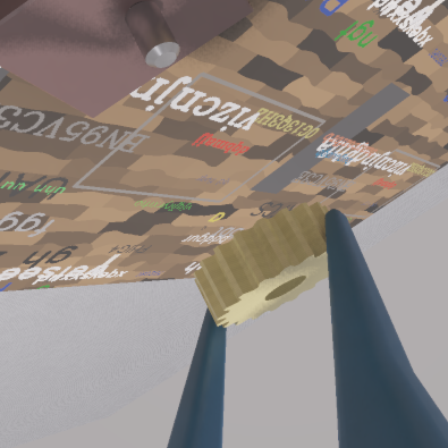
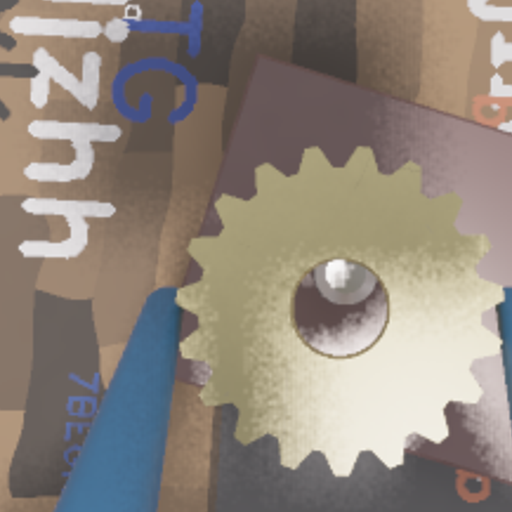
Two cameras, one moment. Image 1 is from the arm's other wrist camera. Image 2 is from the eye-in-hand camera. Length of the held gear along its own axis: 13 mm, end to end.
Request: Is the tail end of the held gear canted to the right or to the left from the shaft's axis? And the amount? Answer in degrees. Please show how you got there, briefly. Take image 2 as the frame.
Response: Leading end at [340, 307]
10 mm back along its center line: [340, 308]
If it were straight, that would be at [342, 308]
The difference has a component of 2.6 px to the left
At about 8.67 px/mm, that's 2.6 / 8.67 = 0.3 mm
Its tail end leans asin(0.3 / 10) = 2° that way, so its leading end points to the right
Answer: left, 2 degrees
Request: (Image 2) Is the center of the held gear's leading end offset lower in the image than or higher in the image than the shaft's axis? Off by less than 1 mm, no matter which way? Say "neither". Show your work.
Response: Leading end at [340, 307], shaft at [346, 273]
Gap along the axis ≈ 63.8 mm
Pushed straight on, it lands at [328, 304]
Its miss has a component of 30.9 px toward the bottom of the picture
Scale that way ≈ 5.92 px/mm
Offset = 30.9 / 5.92 = 5.2 mm
Answer: lower
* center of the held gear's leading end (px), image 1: [261, 244]
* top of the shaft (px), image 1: [165, 60]
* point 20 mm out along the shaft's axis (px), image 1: [194, 115]
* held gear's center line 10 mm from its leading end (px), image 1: [280, 279]
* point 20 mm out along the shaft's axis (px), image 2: [350, 271]
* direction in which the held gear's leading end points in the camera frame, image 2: [0.00, 0.10, 0.99]
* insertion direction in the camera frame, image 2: [-0.03, 0.10, 0.99]
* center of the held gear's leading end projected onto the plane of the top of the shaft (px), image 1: [160, 49]
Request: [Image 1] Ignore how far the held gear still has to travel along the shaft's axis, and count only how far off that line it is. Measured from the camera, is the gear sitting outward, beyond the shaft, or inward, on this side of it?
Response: Inward
